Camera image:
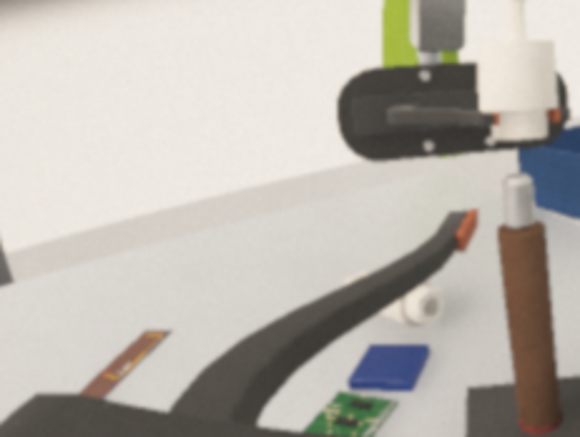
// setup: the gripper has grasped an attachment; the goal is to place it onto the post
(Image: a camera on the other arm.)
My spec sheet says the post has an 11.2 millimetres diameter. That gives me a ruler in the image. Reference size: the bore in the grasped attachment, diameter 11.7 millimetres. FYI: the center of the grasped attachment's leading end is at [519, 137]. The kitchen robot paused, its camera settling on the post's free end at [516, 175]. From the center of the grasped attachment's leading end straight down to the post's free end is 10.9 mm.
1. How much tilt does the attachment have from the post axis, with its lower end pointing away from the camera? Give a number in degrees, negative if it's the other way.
-6
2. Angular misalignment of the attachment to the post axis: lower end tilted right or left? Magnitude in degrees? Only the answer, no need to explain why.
left, 2°
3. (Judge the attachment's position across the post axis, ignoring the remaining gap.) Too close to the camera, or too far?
Too far.
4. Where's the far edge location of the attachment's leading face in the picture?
[519, 134]
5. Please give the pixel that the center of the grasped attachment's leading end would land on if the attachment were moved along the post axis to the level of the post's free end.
[522, 165]
